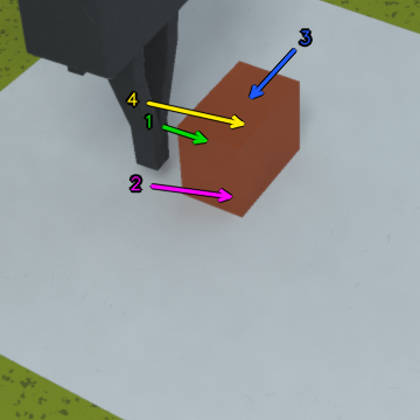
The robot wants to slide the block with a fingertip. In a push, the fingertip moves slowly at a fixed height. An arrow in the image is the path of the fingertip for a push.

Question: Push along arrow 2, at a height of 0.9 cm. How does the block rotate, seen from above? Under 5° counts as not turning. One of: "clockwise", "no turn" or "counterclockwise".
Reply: counterclockwise
